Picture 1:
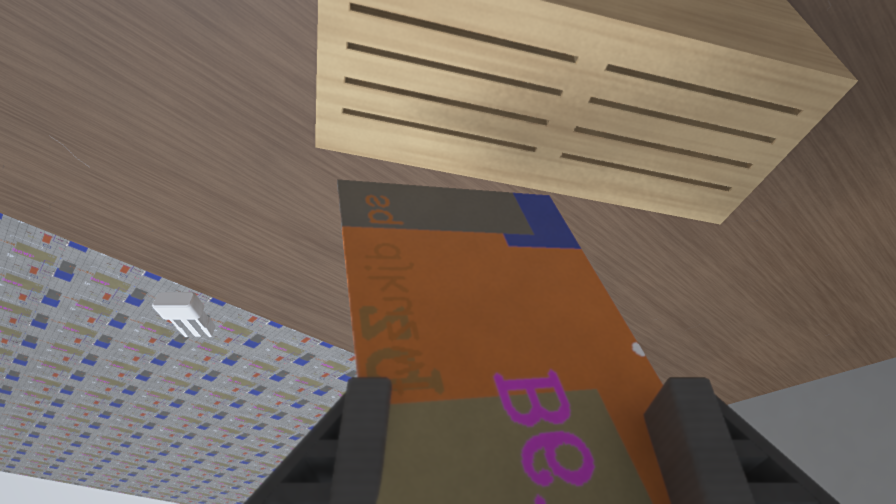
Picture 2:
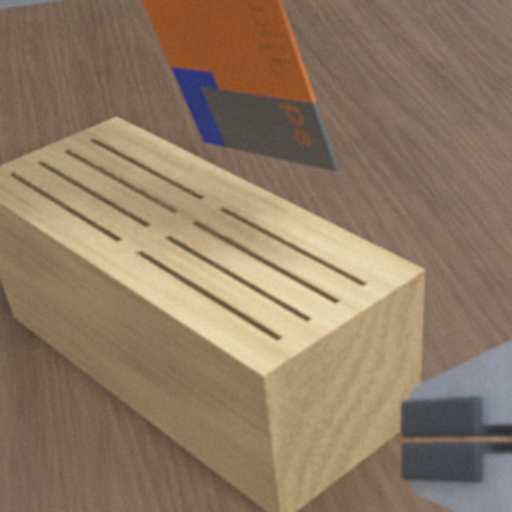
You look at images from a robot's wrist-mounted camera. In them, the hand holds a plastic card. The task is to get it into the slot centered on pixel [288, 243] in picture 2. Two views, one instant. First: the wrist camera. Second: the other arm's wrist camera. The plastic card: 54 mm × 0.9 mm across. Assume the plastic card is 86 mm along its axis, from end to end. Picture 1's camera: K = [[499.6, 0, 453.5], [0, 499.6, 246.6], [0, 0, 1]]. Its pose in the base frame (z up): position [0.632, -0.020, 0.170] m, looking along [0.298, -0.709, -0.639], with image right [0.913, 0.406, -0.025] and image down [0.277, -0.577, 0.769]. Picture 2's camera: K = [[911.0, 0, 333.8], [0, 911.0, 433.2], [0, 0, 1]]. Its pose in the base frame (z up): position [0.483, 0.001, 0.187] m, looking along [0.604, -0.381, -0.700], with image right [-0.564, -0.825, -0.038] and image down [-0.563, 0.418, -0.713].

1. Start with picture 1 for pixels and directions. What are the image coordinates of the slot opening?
(442, 131)

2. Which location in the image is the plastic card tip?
(450, 188)

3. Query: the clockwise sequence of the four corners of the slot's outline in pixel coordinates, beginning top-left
(345, 108), (535, 147), (533, 152), (344, 114)

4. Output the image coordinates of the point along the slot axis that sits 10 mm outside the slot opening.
(440, 154)

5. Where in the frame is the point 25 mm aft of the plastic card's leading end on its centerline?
(477, 260)

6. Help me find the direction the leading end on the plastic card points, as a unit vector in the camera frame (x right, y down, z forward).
[-0.23, -0.67, 0.70]

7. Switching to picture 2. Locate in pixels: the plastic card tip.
(266, 155)

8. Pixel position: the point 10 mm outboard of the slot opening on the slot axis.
(285, 209)

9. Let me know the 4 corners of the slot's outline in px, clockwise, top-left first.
(219, 209), (224, 206), (365, 281), (360, 284)

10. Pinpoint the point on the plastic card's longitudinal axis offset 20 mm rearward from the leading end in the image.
(235, 76)

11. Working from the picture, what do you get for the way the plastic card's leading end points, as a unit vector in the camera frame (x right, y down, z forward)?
[0.31, 0.71, 0.64]

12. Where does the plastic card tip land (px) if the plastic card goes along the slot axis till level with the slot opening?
(274, 244)

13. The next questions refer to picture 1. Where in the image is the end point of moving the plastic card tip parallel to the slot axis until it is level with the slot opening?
(453, 125)

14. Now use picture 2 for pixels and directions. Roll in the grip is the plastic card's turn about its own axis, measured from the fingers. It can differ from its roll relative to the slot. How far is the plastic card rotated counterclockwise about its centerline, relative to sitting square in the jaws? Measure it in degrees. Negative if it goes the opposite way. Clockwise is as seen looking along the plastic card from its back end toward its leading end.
-15

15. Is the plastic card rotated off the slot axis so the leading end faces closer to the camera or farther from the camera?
closer

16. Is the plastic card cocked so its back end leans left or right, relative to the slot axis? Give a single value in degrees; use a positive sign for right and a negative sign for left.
-15

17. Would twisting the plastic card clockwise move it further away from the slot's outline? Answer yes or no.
Yes

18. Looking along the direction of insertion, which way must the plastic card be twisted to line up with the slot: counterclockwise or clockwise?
counterclockwise

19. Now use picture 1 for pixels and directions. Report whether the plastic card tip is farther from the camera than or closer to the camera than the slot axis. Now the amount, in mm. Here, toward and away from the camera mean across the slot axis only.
2 mm closer

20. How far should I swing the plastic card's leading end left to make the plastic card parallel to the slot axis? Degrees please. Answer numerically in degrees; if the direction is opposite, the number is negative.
-14

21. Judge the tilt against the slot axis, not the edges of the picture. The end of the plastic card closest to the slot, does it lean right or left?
It leans left.
